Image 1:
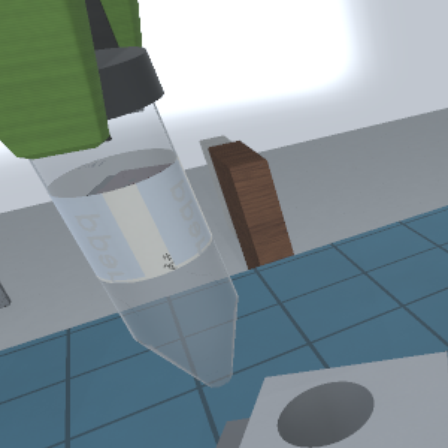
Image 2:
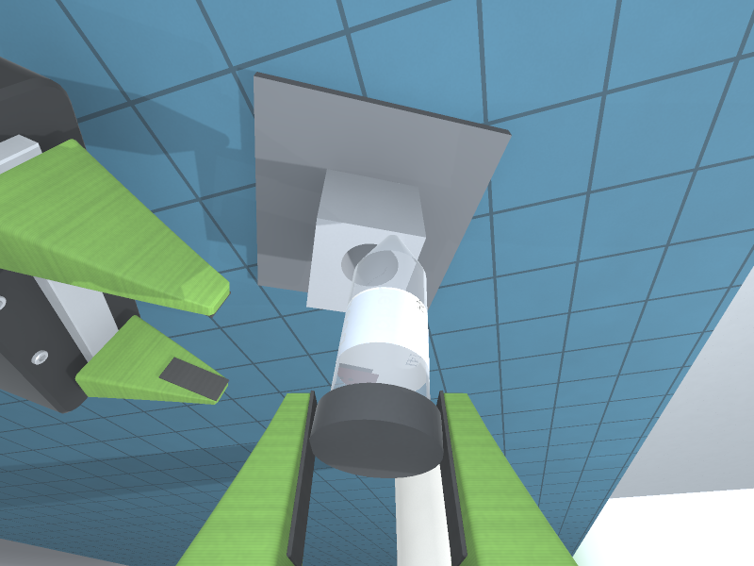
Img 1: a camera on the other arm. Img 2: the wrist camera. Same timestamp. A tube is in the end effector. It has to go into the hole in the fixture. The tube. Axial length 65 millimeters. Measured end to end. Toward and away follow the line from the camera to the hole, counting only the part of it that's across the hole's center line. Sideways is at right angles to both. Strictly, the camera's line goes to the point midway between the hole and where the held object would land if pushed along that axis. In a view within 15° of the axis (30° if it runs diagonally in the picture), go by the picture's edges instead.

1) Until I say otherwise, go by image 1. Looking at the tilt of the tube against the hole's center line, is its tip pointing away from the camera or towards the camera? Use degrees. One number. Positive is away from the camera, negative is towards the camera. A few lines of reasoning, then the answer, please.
If it were straight, the tube would be seen about 58° from end-on
It's seen about 55° from end-on
Its rear end leans 58 - 55 = 3° towards the camera, so its tip points away from the camera
Final answer: 3

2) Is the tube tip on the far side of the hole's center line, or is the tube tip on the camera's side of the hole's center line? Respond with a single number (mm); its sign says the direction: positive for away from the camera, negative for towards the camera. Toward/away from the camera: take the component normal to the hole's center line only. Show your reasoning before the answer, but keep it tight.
Image 1: tip at (219,379), hole at (326,412)
Image 2: tip at (392,241), hole at (369,266)
Let g be the gap along the axis, d the offset away from image 1's camera, and s the offset to the right in image 1
s ≈ -18.3 mm
In image 1 it looks 14.2 mm out along the axis: 0.79 g + 0.61 d + 0.05 s = 14.2
In image 2 it looks 7.1 mm across the axis (right is positive): 0.98 d + 0.21 s = 7.1
Solving: g = 10.5 mm, d = 11.2 mm
Final answer: 11.2

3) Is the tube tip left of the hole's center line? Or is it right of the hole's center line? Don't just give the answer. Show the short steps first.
Tip at (219,379), hole at (326,412)
Gap along the axis ≈ 10.6 mm
Pushed straight in, it lands at (234,416)
Its miss has a component of 87.8 px left
Scale that way ≈ 4.8 px/mm
Offset = 87.8 / 4.8 = 18.3 mm
Final answer: Left

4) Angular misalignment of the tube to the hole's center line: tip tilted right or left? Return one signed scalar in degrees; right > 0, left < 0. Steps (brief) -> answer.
Tip at (219,379)
50 mm back along its center line: (109,161)
If it were straight, that would be at (127,152)
The difference has a component of 18.5 px left
At about 6.62 px/mm, that's 18.5 / 6.62 = 2.8 mm
Its rear end leans asin(2.8 / 50) = 3° that way, so its tip points right
Final answer: 3

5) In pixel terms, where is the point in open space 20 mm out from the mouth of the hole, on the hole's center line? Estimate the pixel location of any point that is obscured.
(304,337)

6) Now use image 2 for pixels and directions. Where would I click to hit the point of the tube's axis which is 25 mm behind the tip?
(388,296)

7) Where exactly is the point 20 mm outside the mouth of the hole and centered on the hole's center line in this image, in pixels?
(368,306)

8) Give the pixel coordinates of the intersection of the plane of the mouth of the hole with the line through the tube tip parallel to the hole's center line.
(391,221)

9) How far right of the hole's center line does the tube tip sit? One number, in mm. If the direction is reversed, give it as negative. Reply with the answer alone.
7.9

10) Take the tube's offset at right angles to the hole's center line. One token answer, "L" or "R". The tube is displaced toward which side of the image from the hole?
R

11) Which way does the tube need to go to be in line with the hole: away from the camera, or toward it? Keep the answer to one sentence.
It needs to go away from the camera.
